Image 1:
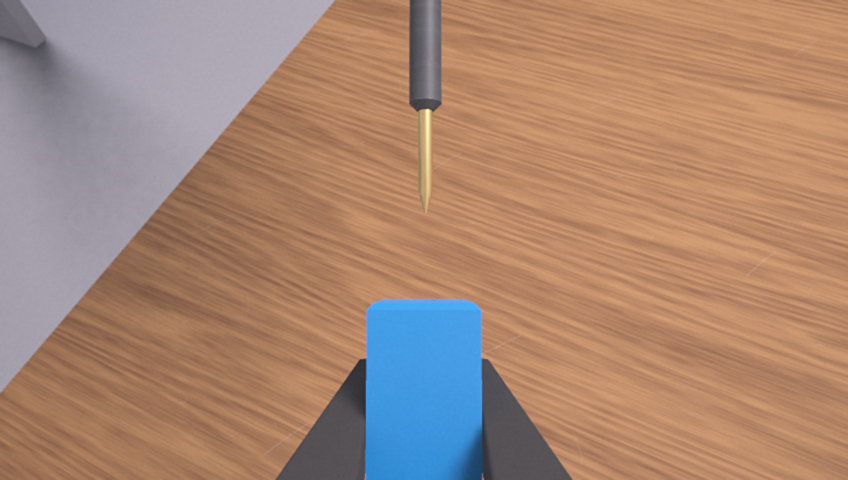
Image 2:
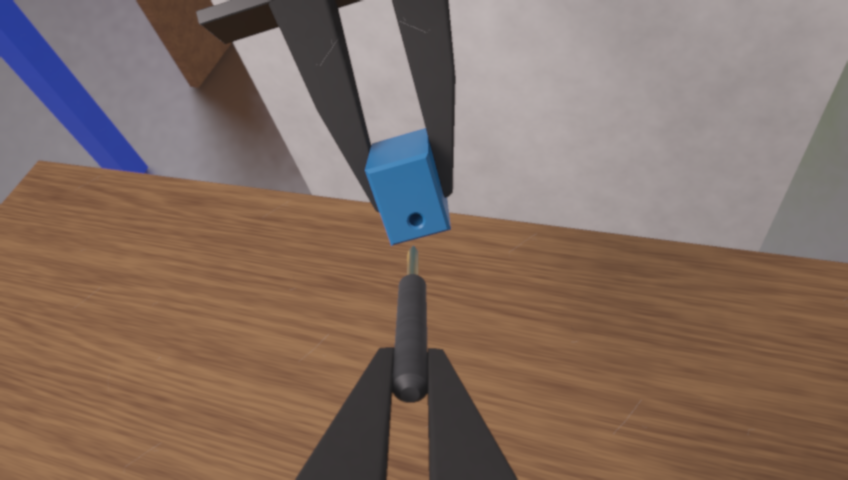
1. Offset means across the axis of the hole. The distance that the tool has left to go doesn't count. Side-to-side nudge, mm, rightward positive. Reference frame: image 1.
-0.8 mm
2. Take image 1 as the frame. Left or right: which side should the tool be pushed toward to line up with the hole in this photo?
left
